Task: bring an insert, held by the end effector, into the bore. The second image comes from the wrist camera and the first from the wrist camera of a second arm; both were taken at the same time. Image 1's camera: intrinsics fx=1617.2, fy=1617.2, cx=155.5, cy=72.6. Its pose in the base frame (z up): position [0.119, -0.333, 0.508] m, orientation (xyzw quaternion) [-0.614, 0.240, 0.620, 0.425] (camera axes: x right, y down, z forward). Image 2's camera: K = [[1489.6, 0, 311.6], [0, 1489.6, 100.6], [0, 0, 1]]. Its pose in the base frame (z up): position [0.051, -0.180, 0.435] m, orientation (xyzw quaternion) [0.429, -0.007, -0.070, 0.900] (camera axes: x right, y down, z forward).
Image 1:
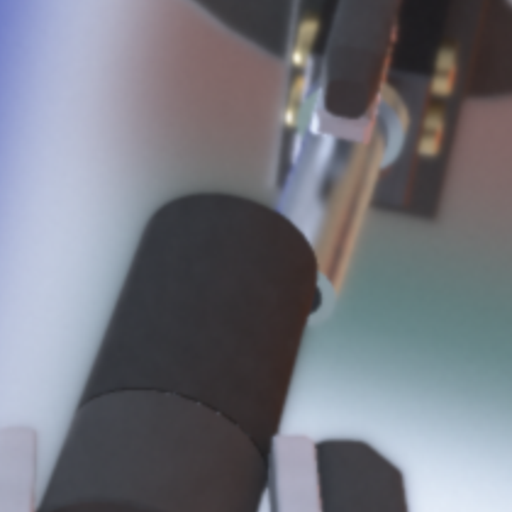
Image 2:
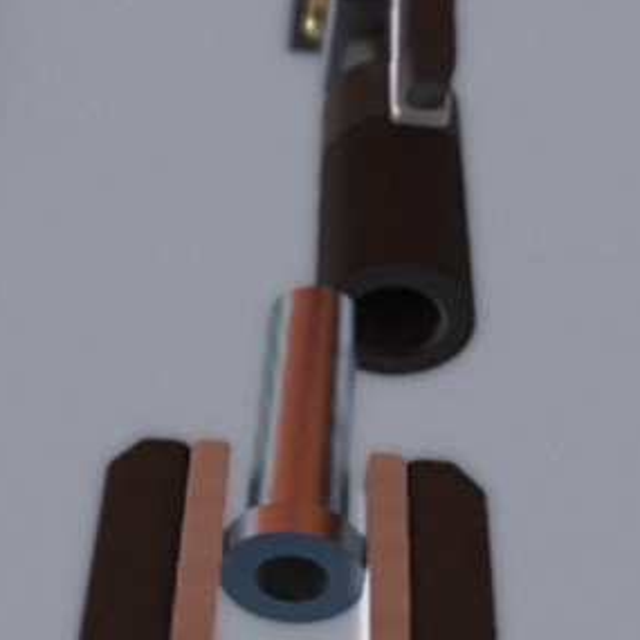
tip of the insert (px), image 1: [292, 293]
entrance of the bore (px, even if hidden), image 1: [228, 260]
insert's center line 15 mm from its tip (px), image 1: [338, 161]
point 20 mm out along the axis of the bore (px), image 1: [286, 72]
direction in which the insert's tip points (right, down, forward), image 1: [-0.30, 0.56, -0.77]
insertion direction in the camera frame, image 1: [-0.25, 0.60, -0.76]
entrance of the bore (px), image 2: [394, 322]
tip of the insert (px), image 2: [313, 319]
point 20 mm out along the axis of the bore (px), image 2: [400, 564]
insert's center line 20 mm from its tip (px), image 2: [292, 565]
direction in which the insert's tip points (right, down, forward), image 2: [0.06, -0.58, 0.81]
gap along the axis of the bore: 4.1 mm
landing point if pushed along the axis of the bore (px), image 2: [315, 275]
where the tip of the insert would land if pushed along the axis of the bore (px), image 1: [280, 337]
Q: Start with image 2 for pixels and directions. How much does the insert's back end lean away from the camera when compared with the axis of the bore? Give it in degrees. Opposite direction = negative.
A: -3
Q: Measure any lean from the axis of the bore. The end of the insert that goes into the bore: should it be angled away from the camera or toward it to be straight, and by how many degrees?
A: Toward the camera, 3°
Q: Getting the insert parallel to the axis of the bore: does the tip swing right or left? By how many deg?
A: left, 2 degrees
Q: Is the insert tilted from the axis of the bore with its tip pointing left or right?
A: right
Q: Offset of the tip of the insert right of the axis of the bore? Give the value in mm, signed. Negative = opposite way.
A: -5.6
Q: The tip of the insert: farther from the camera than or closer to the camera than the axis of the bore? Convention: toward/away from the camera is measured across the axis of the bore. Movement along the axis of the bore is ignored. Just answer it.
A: closer
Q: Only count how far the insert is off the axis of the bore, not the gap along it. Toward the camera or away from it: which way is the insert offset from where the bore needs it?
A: Toward
